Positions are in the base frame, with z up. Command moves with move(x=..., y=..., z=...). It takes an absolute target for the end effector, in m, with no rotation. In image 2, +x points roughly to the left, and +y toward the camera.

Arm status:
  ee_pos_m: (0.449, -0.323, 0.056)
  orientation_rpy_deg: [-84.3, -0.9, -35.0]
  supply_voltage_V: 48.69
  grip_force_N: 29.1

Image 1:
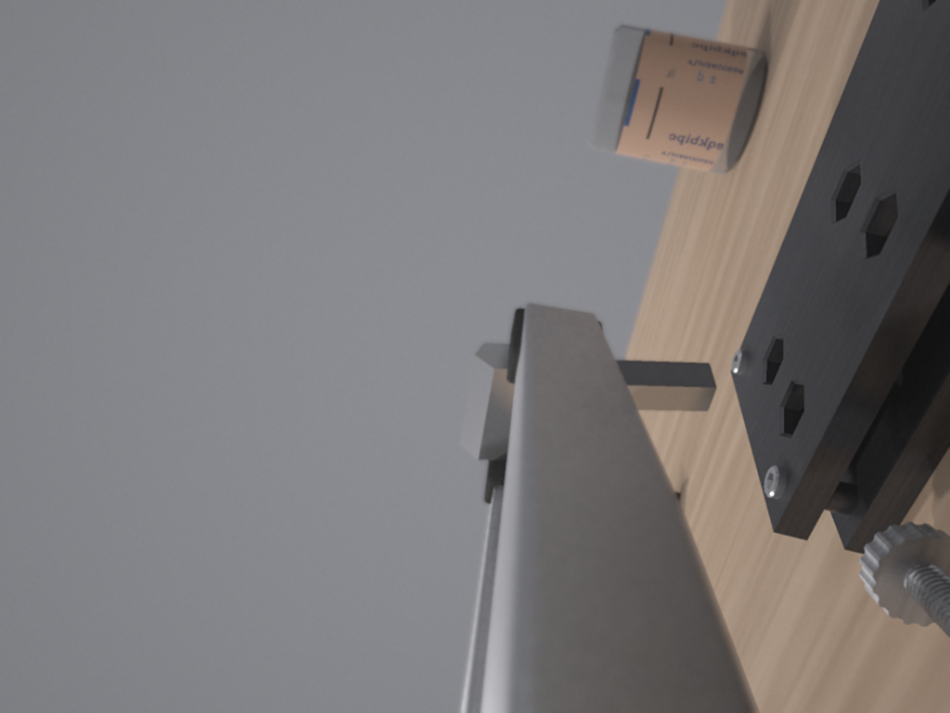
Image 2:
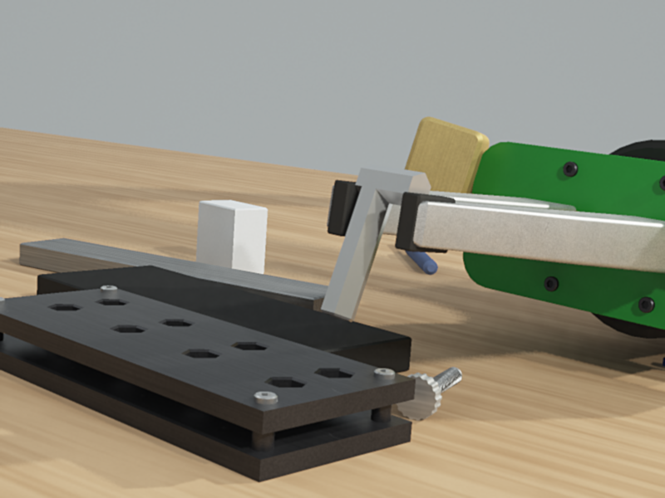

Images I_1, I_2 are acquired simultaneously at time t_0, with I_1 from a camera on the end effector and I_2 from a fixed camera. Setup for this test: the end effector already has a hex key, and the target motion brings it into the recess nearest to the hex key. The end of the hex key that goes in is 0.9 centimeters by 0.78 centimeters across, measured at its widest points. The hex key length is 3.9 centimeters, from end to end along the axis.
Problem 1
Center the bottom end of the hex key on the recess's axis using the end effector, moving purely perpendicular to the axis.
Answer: move(x=0.449, y=-0.324, z=0.056)
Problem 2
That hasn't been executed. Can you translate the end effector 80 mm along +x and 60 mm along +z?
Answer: move(x=0.529, y=-0.323, z=0.116)
